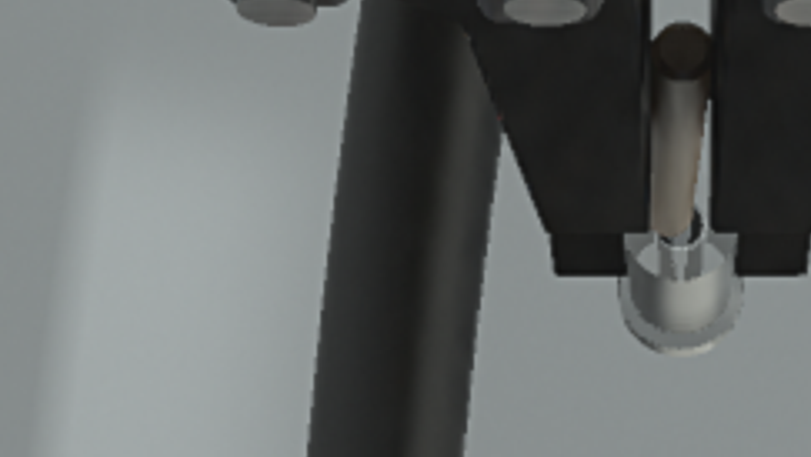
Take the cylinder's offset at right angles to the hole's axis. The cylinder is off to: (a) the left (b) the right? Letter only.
a
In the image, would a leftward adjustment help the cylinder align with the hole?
No
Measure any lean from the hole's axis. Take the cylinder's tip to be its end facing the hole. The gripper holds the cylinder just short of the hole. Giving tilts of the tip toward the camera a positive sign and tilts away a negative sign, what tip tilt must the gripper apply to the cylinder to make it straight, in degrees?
+5°
